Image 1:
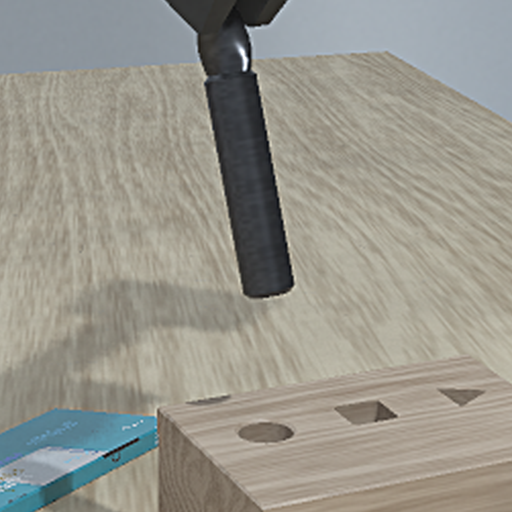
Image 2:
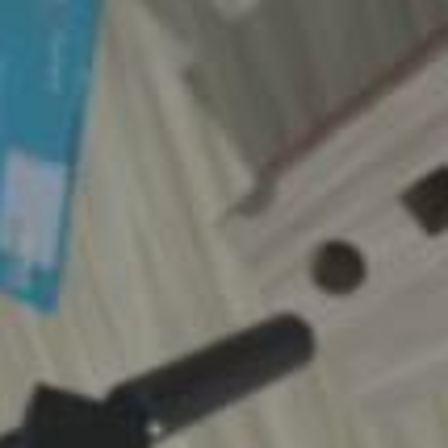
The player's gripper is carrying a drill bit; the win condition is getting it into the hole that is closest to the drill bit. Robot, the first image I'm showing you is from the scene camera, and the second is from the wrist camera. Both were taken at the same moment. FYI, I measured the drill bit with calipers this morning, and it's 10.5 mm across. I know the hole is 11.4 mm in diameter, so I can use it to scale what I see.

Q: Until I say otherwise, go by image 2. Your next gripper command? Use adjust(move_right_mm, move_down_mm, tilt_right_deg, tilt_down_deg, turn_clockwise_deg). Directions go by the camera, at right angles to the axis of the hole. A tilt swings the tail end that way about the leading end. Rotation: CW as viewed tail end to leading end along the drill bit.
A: adjust(-0.9, -0.4, 15, 8, 0)
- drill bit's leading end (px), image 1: (269, 294)
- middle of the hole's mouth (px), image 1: (265, 430)
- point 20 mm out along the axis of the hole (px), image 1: (266, 339)
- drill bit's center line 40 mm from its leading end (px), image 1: (233, 96)
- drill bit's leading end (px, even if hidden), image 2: (292, 339)
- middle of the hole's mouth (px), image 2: (335, 268)
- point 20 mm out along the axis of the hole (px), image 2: (304, 312)
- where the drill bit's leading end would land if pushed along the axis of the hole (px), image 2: (339, 271)
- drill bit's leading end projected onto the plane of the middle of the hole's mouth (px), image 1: (268, 431)
